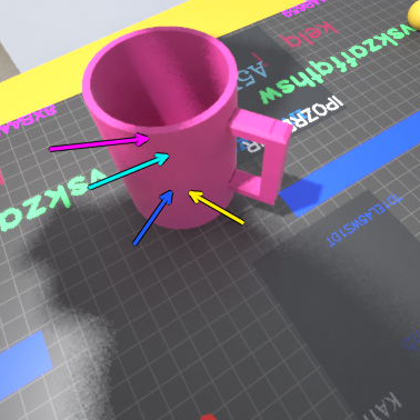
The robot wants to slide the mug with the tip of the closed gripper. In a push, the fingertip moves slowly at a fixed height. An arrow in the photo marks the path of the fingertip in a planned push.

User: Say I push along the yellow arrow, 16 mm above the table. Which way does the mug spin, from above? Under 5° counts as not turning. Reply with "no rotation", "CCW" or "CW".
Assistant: CW
